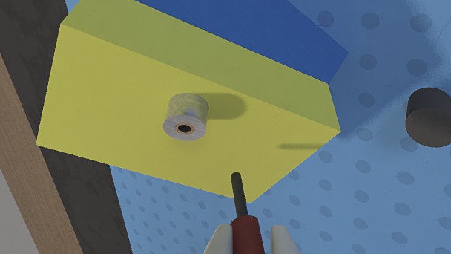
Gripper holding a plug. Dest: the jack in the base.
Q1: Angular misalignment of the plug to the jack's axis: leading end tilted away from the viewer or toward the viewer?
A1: Away
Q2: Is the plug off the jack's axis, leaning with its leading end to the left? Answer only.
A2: Yes
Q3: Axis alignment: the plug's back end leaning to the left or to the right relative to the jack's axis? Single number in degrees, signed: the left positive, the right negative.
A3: -11
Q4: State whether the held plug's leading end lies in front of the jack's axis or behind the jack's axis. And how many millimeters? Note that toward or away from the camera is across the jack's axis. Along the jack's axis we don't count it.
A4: Behind, 22.0 mm
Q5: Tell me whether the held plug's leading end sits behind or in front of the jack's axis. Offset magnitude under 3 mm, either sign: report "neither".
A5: Behind
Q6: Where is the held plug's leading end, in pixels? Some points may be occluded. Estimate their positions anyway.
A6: [235, 173]
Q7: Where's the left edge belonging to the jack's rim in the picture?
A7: [178, 127]
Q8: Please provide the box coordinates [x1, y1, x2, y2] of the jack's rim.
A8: [178, 124, 191, 132]
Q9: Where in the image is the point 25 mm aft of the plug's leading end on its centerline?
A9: [247, 245]
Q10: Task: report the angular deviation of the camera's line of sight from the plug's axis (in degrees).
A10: 60 deg
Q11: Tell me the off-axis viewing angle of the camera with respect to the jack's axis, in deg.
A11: 55 deg
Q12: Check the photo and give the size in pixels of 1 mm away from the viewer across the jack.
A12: 1.8
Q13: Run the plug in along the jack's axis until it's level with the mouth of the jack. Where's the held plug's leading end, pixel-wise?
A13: [235, 167]
